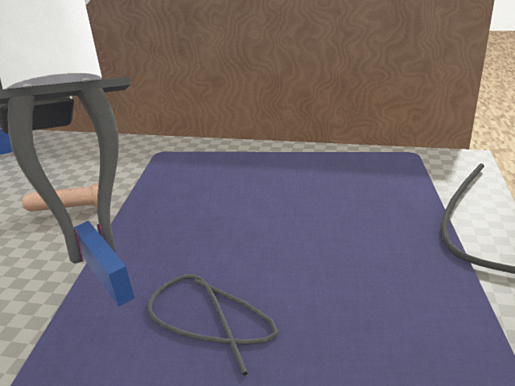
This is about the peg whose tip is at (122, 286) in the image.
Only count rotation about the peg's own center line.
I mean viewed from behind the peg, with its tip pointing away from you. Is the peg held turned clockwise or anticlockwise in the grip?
Clockwise
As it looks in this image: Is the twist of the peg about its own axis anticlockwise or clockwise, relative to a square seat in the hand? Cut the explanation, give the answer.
Anticlockwise
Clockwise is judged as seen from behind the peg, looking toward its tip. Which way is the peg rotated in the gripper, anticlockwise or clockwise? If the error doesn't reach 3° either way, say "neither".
Clockwise
